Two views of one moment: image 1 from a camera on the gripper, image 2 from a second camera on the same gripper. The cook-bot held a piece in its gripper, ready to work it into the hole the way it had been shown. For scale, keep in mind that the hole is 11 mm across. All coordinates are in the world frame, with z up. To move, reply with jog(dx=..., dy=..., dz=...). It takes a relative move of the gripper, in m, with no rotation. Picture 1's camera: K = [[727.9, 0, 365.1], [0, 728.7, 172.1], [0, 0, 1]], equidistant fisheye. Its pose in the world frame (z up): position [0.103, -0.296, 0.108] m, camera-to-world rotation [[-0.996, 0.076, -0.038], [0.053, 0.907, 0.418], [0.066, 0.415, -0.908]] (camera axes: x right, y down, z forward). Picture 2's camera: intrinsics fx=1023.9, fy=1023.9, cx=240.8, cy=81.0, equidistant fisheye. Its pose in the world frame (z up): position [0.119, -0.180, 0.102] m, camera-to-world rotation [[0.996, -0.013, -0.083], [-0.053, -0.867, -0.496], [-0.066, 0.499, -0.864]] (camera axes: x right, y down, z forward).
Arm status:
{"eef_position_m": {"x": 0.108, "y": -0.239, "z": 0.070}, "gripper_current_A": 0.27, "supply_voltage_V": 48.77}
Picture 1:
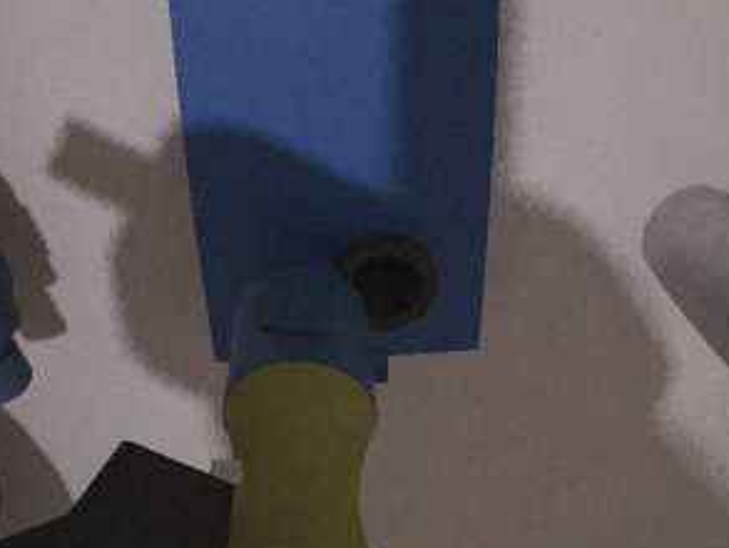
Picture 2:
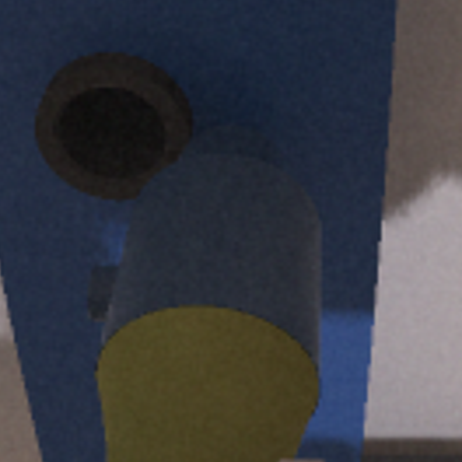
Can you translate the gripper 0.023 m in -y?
jog(dx=0.000, dy=-0.023, dz=0.000)
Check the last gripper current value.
0.27 A
